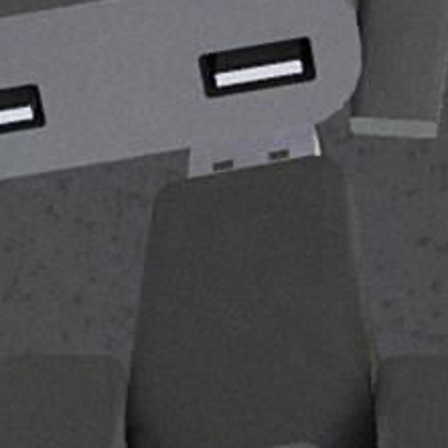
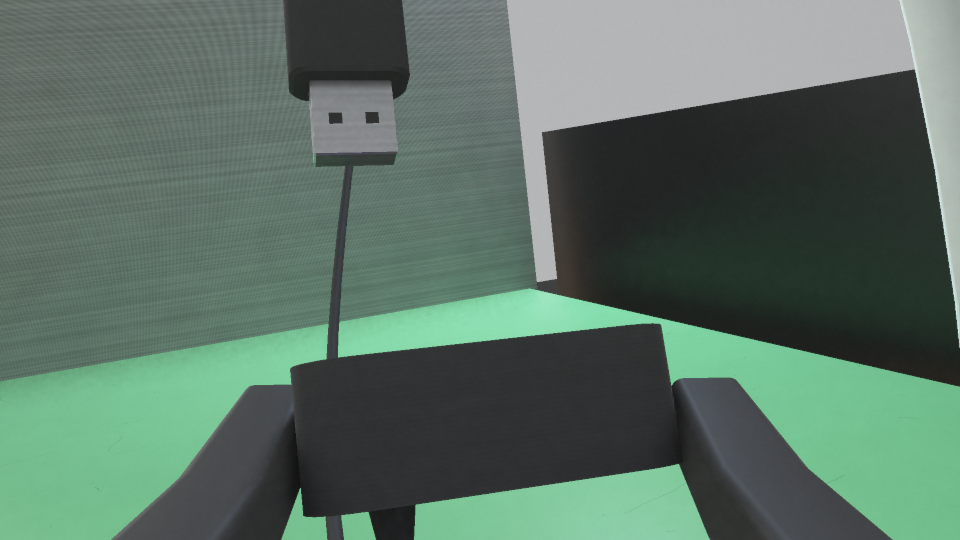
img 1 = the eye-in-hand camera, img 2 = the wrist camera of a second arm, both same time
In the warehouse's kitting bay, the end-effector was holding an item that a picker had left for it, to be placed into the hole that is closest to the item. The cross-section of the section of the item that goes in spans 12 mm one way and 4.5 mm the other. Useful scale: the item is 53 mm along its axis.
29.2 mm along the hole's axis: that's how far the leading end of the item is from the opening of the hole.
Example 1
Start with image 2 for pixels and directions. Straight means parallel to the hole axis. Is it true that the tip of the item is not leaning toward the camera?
No
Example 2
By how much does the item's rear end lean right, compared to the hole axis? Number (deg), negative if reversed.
1
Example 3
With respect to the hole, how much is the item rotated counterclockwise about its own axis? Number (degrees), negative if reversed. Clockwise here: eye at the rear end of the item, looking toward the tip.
2
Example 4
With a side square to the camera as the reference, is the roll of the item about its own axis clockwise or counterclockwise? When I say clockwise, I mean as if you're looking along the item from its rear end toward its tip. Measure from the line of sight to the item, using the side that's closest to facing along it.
Counterclockwise
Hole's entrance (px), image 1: [257, 67]
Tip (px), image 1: [256, 155]
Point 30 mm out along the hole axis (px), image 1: [258, 158]
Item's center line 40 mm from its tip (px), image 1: [252, 386]
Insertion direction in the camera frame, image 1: [0.01, -0.33, 0.95]
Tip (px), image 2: [355, 160]
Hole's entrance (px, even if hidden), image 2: [376, 359]
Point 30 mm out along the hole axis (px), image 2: [354, 155]
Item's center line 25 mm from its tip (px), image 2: [343, 10]
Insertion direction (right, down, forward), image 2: [0.13, 0.98, -0.17]
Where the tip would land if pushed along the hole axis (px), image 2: [377, 359]
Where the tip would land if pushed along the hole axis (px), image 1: [255, 67]
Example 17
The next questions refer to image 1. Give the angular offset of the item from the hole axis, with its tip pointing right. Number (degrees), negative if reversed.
1
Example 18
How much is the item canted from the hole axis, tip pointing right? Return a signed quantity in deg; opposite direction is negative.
1
